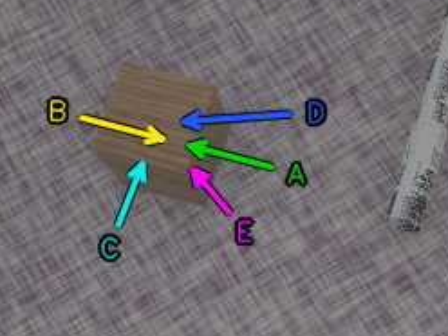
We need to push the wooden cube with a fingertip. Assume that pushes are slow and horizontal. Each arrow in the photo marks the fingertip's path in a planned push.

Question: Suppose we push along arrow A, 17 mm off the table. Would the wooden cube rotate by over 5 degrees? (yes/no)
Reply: no
